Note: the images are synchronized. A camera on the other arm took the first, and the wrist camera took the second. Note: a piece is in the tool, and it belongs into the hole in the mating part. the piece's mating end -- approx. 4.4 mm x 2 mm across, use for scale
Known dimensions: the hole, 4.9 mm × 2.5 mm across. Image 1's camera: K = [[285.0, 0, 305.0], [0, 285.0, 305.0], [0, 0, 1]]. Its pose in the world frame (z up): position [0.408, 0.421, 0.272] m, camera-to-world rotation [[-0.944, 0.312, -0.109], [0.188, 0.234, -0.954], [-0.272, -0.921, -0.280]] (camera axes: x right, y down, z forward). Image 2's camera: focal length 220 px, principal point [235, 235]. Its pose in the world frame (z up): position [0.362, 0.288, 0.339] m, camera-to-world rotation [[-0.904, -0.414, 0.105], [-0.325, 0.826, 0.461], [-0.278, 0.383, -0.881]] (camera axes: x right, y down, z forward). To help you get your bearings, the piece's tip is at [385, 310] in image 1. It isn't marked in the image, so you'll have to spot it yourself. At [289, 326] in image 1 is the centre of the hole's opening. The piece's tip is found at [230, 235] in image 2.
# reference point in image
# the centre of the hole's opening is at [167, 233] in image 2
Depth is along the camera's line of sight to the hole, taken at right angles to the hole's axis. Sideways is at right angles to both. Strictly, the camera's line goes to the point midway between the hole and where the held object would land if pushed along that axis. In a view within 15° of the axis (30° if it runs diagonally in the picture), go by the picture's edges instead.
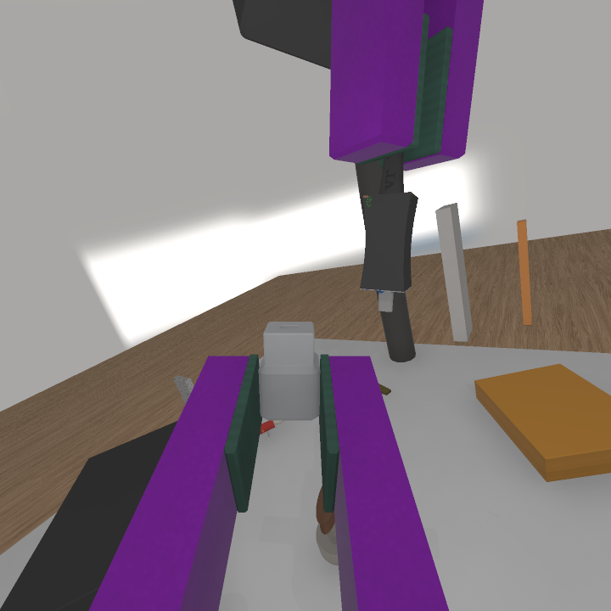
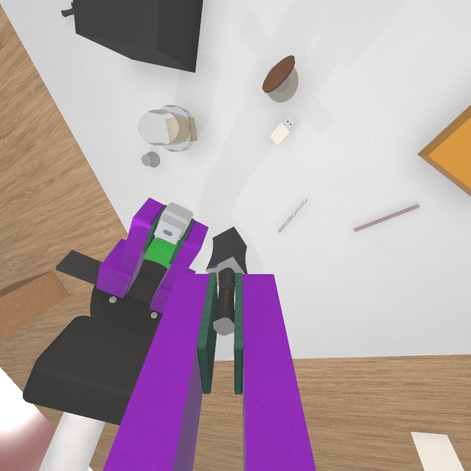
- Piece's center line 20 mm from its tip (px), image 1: [388, 244]
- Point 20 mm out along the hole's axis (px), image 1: [288, 247]
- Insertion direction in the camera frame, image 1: [0.00, 0.97, 0.24]
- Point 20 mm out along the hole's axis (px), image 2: [154, 254]
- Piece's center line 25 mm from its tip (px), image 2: [228, 262]
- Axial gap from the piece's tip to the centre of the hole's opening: 0.2 mm
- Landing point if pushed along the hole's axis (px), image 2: [230, 235]
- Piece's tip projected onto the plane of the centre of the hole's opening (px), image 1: [385, 311]
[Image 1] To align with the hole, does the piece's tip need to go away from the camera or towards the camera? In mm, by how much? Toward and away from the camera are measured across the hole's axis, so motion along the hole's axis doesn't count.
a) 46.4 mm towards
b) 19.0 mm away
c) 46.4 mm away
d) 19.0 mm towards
d
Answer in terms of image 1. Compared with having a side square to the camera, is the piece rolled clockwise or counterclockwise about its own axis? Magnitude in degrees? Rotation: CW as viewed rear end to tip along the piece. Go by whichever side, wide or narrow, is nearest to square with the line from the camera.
Hard to tell from this view: probably between 35 deg clockwise and 3 deg clockwise. A closer look or another angle would help.
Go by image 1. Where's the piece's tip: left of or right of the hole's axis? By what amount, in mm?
26.4 mm right
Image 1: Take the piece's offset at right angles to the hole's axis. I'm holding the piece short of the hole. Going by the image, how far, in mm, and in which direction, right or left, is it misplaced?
26.4 mm, right
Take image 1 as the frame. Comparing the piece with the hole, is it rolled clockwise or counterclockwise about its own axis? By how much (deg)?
Can't tell exactly from this view: probably between 34 deg clockwise and 2 deg clockwise. I'd look again from closer, or from another side.
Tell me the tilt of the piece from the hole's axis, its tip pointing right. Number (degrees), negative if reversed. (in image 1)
1
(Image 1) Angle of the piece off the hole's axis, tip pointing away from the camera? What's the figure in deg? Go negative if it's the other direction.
-1
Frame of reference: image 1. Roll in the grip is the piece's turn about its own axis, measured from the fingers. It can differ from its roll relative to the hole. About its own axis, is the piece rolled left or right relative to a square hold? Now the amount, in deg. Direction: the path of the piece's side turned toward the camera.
Can't tell exactly from this view: somewhere between 5 deg right and 38 deg right. I'd look again from closer, or from another side.
